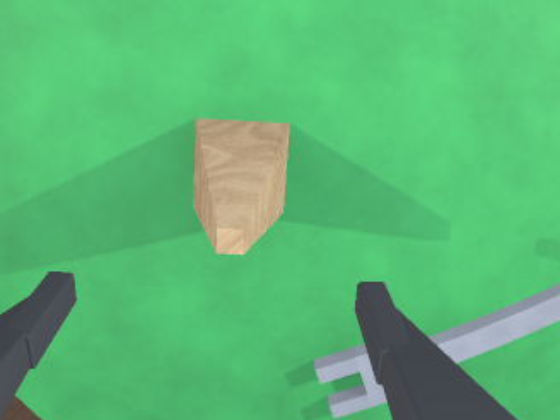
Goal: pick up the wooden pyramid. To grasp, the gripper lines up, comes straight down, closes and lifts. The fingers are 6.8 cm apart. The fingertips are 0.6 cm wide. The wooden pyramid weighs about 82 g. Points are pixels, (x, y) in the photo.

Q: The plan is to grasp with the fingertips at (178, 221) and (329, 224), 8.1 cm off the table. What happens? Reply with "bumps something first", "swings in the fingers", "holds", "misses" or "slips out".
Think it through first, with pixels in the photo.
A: Way in: clear.
The fingers overlap it by 3.3 cm from their tips.
Width at the pads: 2.3 cm
Once gripped, the pads press on it about 10° from head-on.
Weight: about 82 g
Center of mass: (238, 183), 0.5 cm horizontally from the middle of where it's gripped
The pads can hold that.
Answer: holds
